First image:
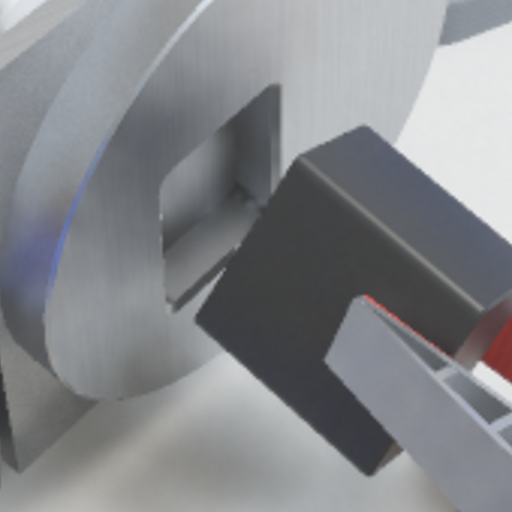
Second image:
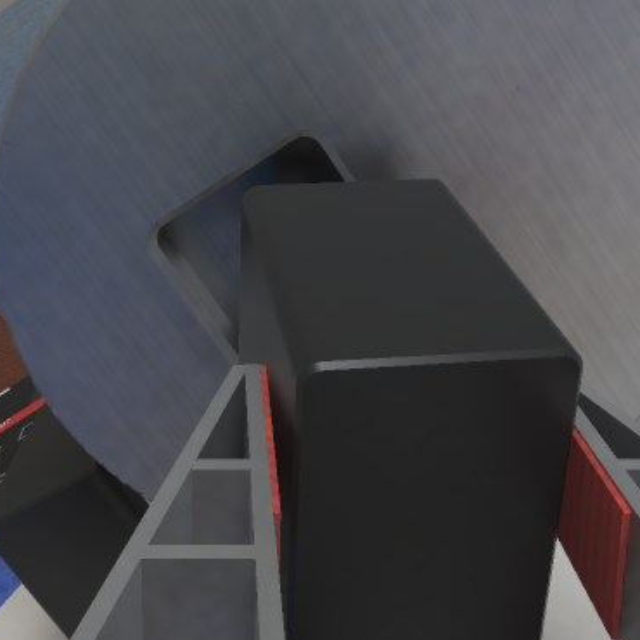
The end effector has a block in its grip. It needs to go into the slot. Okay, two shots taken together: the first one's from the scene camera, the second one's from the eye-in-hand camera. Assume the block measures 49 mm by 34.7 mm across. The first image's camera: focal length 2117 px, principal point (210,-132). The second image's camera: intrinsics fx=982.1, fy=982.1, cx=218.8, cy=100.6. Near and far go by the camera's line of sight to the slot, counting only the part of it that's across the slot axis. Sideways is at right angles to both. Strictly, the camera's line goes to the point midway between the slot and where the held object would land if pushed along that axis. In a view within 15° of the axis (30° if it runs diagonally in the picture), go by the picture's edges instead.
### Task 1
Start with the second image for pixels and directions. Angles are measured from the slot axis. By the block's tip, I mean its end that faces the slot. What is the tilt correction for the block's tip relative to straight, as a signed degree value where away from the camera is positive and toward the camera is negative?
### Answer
+9°

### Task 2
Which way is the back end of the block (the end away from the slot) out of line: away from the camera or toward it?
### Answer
Away from the camera

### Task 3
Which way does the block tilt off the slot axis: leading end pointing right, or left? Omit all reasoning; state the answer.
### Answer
left

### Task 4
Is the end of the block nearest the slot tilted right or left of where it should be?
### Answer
left

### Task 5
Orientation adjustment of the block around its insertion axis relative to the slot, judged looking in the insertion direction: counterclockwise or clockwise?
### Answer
counterclockwise

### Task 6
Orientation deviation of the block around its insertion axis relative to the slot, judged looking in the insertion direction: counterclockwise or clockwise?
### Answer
clockwise
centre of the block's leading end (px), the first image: (279,221)
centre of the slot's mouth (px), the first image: (223,200)
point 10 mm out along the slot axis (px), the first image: (256,225)
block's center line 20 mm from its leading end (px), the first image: (348,280)
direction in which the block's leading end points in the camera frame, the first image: [-0.73, -0.58, 0.35]
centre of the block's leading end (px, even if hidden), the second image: (338,310)
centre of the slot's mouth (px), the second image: (304,291)
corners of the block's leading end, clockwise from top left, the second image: (245,187), (444,180), (422,419), (240,431)
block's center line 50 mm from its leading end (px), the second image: (427,524)
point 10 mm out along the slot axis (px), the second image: (309,314)
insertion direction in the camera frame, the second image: [0.00, -0.20, 0.98]
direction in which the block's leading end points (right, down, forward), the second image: [-0.11, -0.33, 0.94]
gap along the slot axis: 12.3 mm
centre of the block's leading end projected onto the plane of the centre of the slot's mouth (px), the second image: (330,283)
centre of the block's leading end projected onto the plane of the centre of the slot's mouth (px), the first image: (238,190)

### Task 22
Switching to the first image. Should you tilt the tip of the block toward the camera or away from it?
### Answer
away

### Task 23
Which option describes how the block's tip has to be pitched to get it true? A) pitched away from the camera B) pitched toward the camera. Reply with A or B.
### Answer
A
